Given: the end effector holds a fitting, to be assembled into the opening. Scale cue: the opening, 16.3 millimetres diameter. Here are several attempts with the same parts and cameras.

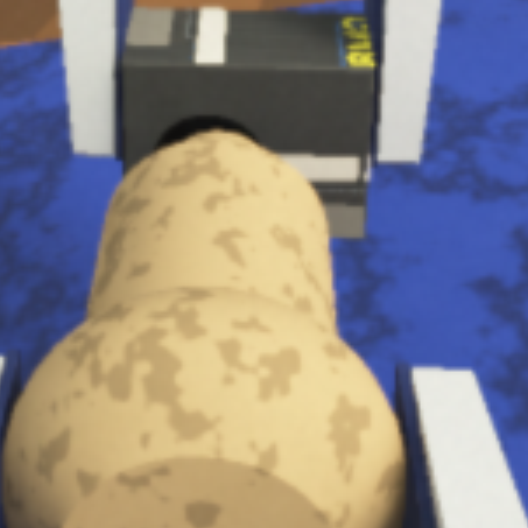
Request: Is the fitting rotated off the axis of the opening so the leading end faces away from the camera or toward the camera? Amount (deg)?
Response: 0°
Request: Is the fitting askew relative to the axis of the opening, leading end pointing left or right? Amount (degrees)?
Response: 0°
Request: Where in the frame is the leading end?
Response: (218, 180)
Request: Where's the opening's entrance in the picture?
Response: (208, 165)
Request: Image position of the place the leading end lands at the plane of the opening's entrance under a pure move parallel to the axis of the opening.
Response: (220, 146)
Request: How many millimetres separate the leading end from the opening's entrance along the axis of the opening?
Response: 8 mm

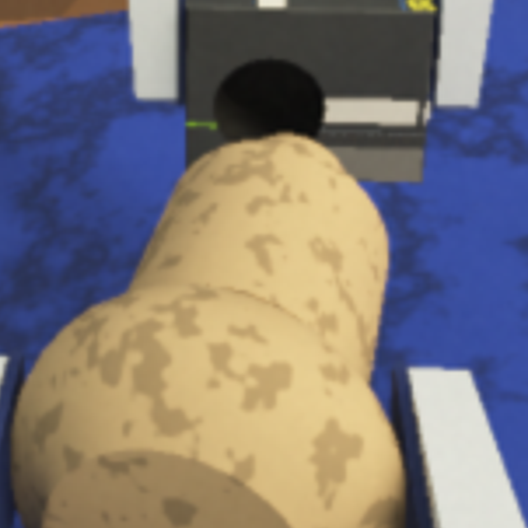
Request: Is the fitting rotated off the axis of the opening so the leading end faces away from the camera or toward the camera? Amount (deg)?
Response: 0°
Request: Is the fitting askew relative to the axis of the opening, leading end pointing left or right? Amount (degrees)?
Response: 13° right
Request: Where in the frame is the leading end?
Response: (292, 184)
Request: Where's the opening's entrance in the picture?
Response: (269, 108)
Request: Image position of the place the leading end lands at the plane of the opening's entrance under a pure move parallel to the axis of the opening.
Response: (289, 128)
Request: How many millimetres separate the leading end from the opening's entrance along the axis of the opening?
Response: 13 mm

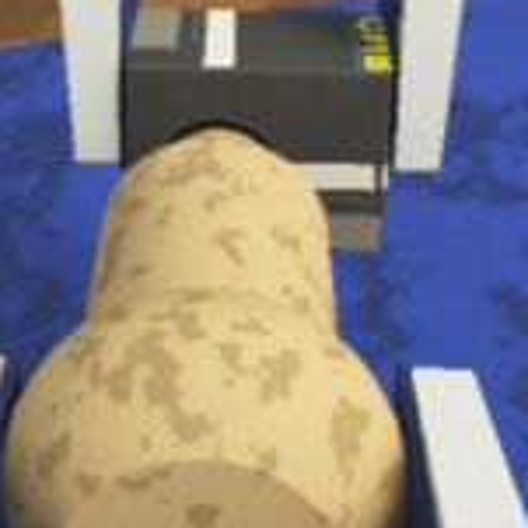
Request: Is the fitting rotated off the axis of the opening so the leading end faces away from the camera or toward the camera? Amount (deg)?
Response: 0°
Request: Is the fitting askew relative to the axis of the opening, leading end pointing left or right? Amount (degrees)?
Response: 0°
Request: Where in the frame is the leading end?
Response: (217, 177)
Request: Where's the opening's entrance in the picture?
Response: (217, 173)
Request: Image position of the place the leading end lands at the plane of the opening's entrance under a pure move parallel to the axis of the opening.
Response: (217, 173)
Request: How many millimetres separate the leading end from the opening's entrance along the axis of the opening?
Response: 1 mm

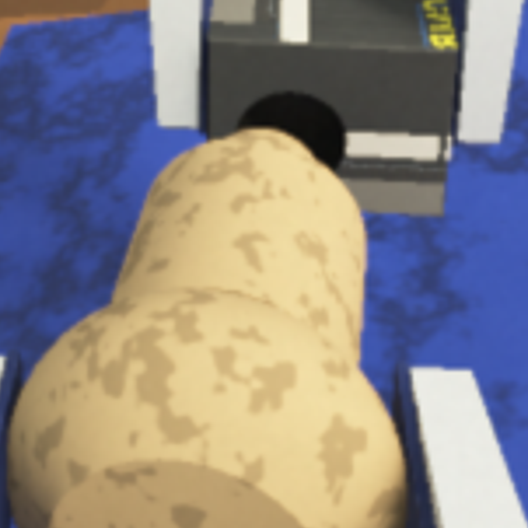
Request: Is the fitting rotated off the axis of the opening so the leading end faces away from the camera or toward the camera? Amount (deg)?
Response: 0°
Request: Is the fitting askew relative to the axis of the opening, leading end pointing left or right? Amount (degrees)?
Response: 5° right
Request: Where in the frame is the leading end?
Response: (264, 177)
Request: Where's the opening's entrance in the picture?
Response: (290, 140)
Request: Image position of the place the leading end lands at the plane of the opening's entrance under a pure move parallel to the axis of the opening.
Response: (267, 123)
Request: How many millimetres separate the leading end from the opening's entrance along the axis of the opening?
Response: 12 mm

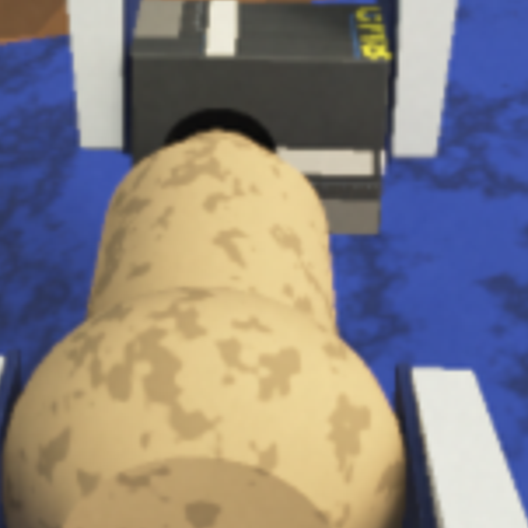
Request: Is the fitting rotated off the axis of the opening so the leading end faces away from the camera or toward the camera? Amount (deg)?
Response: 0°
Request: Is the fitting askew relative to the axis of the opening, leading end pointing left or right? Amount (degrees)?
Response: 0°
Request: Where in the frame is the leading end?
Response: (218, 180)
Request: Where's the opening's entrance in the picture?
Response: (219, 159)
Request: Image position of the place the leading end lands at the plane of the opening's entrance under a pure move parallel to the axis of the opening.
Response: (219, 159)
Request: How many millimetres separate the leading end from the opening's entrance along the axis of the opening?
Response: 5 mm

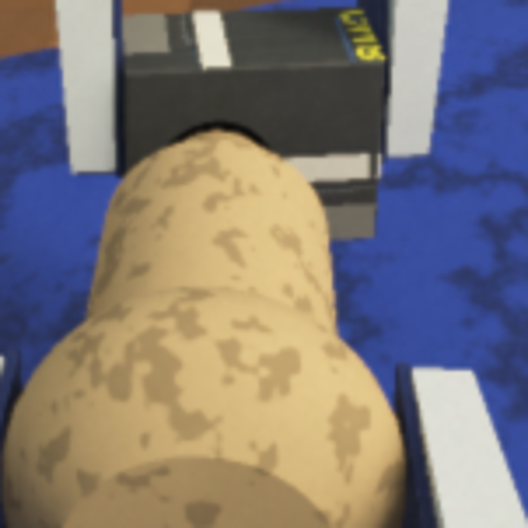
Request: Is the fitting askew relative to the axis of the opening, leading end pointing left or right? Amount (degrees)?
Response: 8° right
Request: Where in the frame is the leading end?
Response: (218, 180)
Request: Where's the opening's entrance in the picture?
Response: (215, 174)
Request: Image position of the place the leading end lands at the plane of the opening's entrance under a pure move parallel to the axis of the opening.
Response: (217, 173)
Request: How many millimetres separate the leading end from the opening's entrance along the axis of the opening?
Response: 1 mm

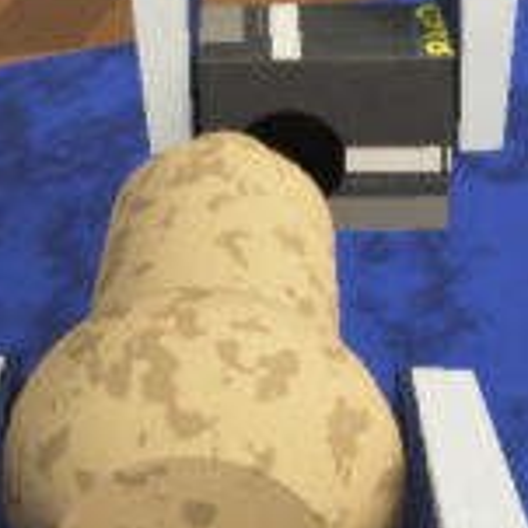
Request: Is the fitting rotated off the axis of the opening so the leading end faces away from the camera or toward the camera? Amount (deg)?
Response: 0°
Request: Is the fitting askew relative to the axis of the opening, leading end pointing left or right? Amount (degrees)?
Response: 1° right
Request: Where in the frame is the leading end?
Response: (225, 180)
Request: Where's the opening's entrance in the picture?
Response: (288, 161)
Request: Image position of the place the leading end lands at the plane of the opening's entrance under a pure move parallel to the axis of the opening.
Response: (226, 151)
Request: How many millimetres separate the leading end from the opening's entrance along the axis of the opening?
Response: 7 mm

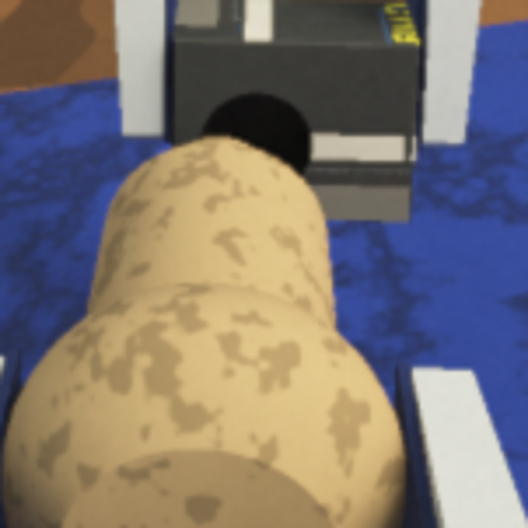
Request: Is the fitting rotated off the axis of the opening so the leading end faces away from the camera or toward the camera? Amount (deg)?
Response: 3° toward
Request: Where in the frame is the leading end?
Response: (218, 186)
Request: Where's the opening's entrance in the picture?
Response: (256, 145)
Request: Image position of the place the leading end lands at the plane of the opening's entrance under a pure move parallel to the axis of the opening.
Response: (220, 144)
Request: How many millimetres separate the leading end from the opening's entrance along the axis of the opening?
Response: 11 mm
